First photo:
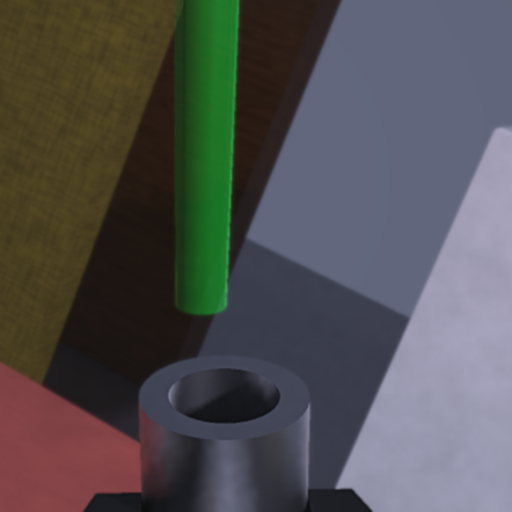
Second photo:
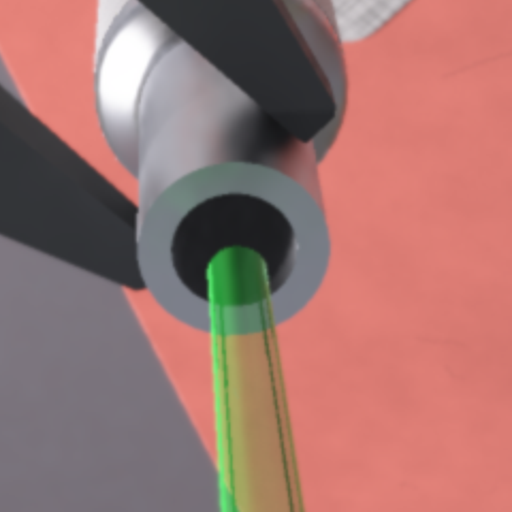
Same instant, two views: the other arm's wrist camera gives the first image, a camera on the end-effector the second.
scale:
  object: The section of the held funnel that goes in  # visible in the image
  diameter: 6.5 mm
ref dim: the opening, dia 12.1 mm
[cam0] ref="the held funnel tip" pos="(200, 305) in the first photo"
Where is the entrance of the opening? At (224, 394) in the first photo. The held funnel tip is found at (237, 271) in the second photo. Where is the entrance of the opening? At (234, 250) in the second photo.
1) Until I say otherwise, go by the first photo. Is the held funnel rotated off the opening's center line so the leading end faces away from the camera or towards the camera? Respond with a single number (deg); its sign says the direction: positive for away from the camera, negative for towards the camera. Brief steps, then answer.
Leading end at (200, 305)
30 mm back along its center line: (206, 10)
If it were straight, that would be at (198, 13)
The difference has a component of 2.9 px away from the camera
At about 1.81 px/mm, that's 2.9 / 1.81 = 1.6 mm
Its rear end leans asin(1.6 / 30) = 3° that way, so its leading end points towards the camera
Answer: -3
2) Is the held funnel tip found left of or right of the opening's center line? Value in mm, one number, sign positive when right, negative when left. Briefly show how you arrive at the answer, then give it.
Leading end at (200, 305), opening at (224, 394)
Gap along the axis ≈ 11.8 mm
Pushed straight in, it lands at (201, 407)
Its miss has a component of 22.7 px left
Scale that way ≈ 9.37 px/mm
Offset = 22.7 / 9.37 = 2.4 mm
Answer: -2.4
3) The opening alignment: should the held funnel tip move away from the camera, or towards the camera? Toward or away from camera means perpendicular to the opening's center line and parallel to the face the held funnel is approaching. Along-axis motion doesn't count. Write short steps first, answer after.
The first photo: leading end at (200, 305), opening at (224, 394)
The second photo: leading end at (237, 271), opening at (234, 250)
Let g be the gap along the axis, d the offset away from the first photo's camera, and s the offset to the right in the first photo
s ≈ -2.4 mm
In the first photo it looks 9.0 mm out along the axis: 0.87 g + 0.48 d + 0.01 s = 9.0
In the second photo it looks 0.1 mm across the axis (right is positive): 0.63 d - 0.78 s = 0.1
Solving: g = 11.9 mm, d = -2.8 mm
Answer: Away
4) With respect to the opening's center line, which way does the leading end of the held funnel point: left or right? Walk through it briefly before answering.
Leading end at (200, 305)
30 mm back along its center line: (206, 10)
If it were straight, that would be at (198, 13)
The difference has a component of 8.3 px right
At about 10.55 px/mm, that's 8.3 / 10.55 = 0.8 mm
Its rear end leans asin(0.8 / 30) = 2° that way, so its leading end points left
Answer: Left
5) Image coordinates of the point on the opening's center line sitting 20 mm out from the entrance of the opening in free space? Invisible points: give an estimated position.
(224, 220)
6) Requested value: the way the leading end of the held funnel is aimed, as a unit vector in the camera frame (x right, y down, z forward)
[-0.02, 0.97, 0.26]
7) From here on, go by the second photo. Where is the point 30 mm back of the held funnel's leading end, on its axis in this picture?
(258, 466)
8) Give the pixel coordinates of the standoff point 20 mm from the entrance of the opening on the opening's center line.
(242, 352)
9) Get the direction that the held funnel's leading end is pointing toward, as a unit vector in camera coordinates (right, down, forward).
[-0.05, -0.48, 0.88]
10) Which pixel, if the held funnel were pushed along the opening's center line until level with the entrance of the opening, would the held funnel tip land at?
(232, 215)
